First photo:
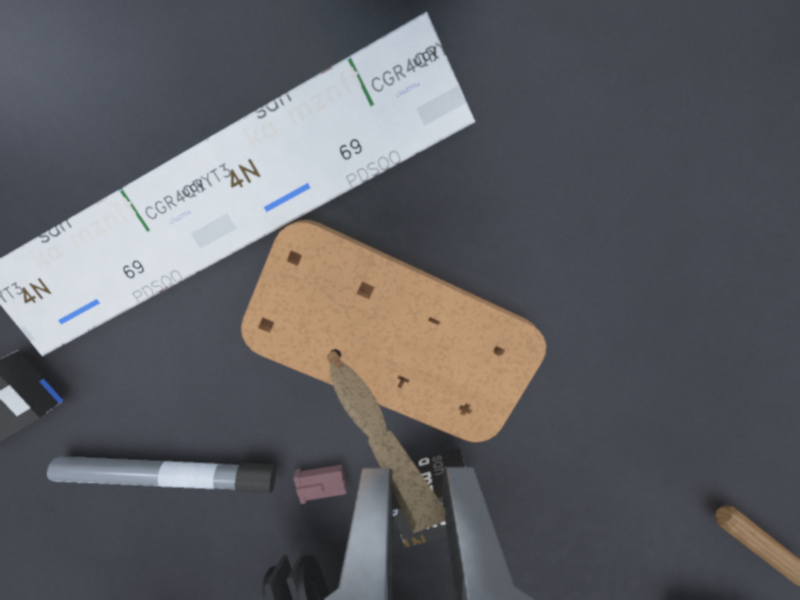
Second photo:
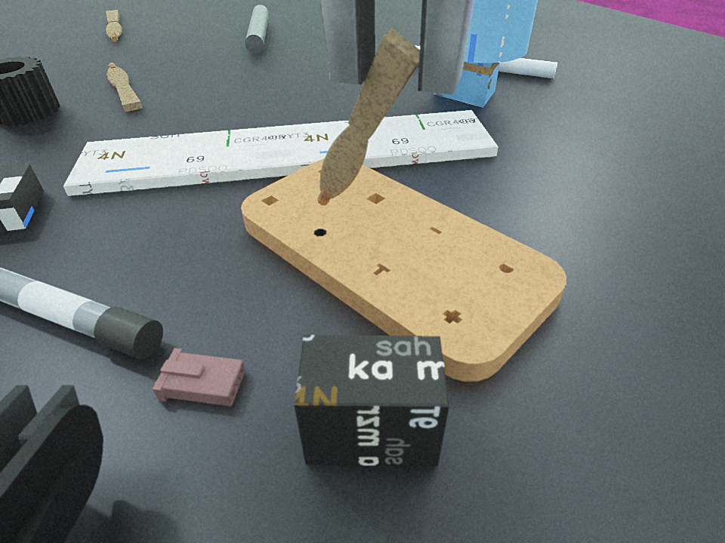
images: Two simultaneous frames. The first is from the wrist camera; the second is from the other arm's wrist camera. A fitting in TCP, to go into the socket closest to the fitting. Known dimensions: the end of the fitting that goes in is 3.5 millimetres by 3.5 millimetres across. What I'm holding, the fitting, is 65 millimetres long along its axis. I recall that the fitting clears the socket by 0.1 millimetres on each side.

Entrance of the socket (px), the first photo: (335, 354)
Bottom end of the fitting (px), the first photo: (331, 355)
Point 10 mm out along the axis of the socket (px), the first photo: (331, 366)
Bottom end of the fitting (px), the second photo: (322, 200)
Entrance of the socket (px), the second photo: (320, 232)
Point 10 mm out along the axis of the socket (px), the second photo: (317, 207)
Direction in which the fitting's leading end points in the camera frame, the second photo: [-0.31, 0.37, 0.87]
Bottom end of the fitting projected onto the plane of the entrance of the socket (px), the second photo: (324, 225)
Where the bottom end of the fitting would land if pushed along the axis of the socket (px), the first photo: (335, 344)
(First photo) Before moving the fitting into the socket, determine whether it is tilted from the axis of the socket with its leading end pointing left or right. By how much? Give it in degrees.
30 degrees left
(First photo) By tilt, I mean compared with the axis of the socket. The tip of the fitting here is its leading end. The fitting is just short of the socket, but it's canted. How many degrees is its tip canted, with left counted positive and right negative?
+30°
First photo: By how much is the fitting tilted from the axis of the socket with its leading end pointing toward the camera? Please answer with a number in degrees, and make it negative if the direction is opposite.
8
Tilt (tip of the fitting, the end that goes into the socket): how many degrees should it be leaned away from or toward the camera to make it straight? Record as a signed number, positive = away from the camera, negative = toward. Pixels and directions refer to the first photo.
8°
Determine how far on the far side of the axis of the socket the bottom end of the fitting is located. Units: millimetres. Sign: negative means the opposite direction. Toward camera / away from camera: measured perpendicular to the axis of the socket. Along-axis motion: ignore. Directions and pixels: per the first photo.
-3.7
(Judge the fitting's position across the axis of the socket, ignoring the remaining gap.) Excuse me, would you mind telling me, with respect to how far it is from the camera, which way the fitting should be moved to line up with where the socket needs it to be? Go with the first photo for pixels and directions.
Farther from the camera
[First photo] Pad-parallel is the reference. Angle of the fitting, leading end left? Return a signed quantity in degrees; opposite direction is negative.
27
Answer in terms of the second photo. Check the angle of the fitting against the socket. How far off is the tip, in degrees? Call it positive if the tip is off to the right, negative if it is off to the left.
-17°
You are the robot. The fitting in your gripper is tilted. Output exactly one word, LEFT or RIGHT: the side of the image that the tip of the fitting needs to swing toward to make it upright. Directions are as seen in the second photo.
RIGHT
